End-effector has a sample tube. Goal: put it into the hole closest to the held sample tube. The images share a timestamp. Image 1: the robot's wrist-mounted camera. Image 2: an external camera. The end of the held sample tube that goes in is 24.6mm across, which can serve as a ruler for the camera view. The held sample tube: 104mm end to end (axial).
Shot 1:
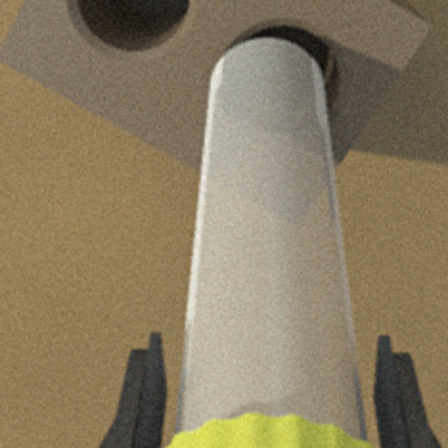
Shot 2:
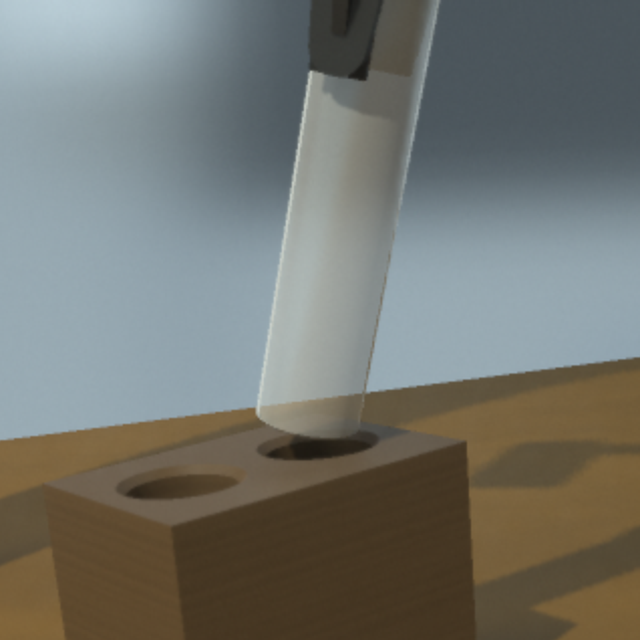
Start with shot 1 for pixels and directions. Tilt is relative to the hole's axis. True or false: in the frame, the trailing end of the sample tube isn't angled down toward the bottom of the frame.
False
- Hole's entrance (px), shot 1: (282, 83)
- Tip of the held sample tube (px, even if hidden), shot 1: (266, 86)
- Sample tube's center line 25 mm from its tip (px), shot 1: (267, 150)
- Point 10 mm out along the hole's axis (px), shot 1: (284, 94)
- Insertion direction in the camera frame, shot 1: [0.09, -0.27, 0.96]
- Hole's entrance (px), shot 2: (318, 444)
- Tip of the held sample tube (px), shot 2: (306, 423)
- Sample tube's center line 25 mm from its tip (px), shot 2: (324, 320)
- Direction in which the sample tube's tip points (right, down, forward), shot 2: [-0.15, 0.90, 0.42]
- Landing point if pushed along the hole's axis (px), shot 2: (308, 448)
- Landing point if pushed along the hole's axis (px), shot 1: (266, 79)
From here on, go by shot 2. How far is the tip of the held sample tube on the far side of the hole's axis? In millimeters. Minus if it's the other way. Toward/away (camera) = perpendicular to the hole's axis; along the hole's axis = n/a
-3.1
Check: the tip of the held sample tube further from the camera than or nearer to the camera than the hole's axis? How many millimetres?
Nearer, 3.1 mm
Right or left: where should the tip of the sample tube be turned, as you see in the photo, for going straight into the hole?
right
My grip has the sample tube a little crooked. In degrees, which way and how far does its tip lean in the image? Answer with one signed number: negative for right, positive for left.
14°
